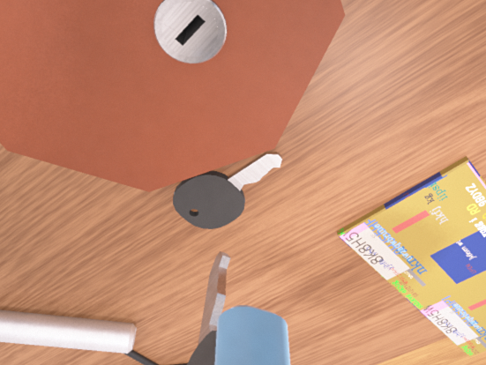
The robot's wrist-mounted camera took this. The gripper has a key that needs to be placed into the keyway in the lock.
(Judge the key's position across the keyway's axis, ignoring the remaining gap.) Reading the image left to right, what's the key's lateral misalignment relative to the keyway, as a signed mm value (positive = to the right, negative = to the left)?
+14 mm
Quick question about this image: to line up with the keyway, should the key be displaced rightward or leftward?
It should be displaced leftward.
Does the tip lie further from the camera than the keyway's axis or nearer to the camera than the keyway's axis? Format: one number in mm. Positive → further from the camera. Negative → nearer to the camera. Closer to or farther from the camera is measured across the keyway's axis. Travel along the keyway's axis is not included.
35
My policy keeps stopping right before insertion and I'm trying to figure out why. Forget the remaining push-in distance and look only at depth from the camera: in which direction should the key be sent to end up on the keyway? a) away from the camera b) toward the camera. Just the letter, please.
b
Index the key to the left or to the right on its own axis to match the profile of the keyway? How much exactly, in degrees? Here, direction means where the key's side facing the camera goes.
right, 19°
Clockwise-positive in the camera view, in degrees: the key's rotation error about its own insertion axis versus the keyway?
-19°
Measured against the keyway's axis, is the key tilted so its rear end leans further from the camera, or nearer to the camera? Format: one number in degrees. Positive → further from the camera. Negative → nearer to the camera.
5
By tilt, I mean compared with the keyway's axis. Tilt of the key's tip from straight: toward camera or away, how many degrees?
Toward, 5°
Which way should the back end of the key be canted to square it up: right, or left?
It should be canted right.
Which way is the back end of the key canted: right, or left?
It's canted left.
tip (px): (221, 255)
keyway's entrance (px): (190, 30)
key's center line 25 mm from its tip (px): (206, 358)
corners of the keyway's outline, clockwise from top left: (197, 14), (205, 21), (182, 45), (174, 38)
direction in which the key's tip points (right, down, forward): [0.06, -0.67, 0.74]
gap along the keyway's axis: 42 mm
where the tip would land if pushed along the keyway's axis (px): (227, 151)
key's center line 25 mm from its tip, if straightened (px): (216, 353)
